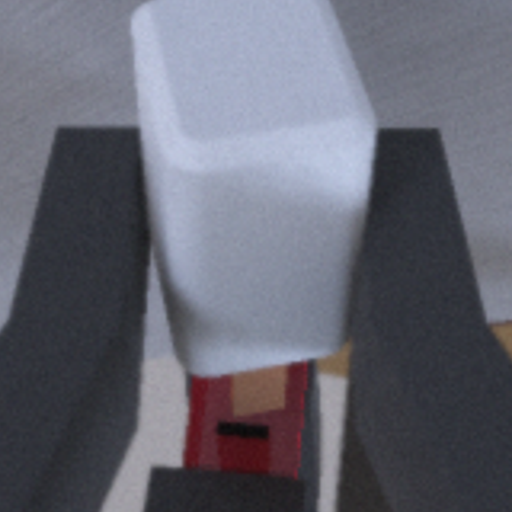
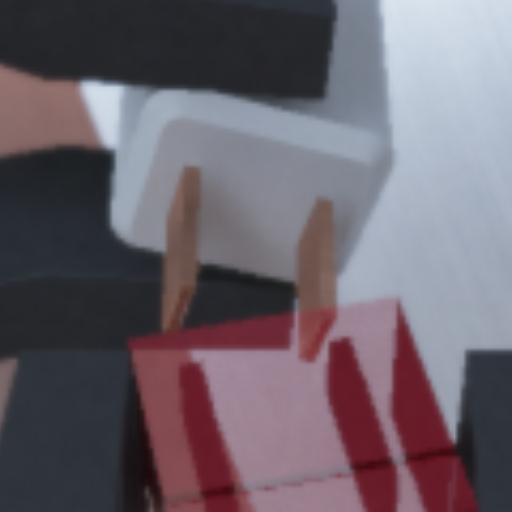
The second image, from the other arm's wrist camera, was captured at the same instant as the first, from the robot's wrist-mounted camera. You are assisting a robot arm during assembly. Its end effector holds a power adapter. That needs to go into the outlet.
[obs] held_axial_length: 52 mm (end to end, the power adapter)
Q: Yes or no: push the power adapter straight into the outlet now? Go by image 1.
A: No. Tilt the power adapter's rear end 12° toward the camera, pivoting on its leading end. Turn it 18° clockwise, as seen from its rear end. Then slide it straight in.
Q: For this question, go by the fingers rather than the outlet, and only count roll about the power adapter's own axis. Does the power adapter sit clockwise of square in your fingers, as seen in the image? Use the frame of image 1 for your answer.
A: No
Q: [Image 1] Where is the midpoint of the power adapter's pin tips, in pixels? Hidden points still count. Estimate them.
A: (246, 365)
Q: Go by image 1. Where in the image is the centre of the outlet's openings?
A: (247, 383)
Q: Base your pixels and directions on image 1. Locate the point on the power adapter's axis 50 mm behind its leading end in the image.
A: (249, 73)
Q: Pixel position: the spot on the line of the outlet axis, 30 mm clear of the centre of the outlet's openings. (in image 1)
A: (242, 286)
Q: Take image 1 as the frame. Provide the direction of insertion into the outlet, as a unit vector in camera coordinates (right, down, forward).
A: [0.01, 0.47, 0.88]
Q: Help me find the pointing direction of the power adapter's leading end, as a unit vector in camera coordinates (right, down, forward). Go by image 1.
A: [-0.01, 0.64, 0.77]
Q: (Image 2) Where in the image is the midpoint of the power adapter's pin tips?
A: (249, 325)
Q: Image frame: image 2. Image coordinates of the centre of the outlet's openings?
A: (265, 378)
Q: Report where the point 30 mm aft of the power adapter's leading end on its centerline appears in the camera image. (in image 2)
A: (250, 109)
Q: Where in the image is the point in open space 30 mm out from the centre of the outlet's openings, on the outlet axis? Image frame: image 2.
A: (200, 156)
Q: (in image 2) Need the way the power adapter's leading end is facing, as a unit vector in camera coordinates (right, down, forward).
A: [0.01, 0.78, -0.62]
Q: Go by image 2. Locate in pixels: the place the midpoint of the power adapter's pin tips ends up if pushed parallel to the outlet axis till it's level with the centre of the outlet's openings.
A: (264, 379)
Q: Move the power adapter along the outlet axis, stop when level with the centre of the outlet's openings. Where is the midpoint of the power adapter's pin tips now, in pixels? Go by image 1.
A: (247, 384)
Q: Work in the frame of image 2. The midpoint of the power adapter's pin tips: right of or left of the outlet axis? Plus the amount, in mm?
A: Left, 0.1 mm
